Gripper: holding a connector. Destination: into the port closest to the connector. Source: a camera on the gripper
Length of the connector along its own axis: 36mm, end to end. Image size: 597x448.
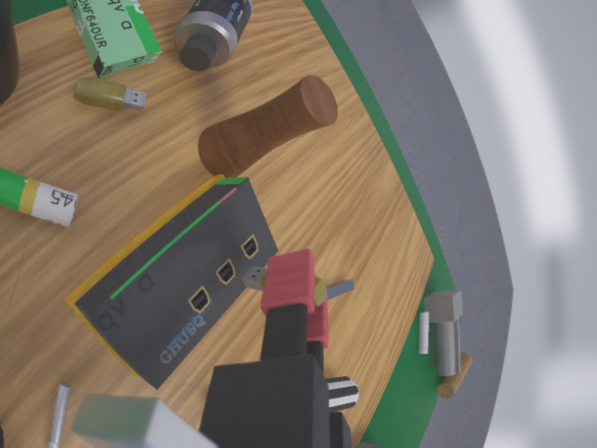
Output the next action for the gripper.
It's lined up and straight, so guide it straight in.
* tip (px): (249, 277)
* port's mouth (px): (226, 272)
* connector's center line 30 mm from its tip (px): (306, 289)
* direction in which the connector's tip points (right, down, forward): [-0.81, -0.06, 0.58]
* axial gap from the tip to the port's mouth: 14.8 mm
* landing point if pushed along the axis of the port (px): (226, 272)
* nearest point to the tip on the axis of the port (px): (249, 277)
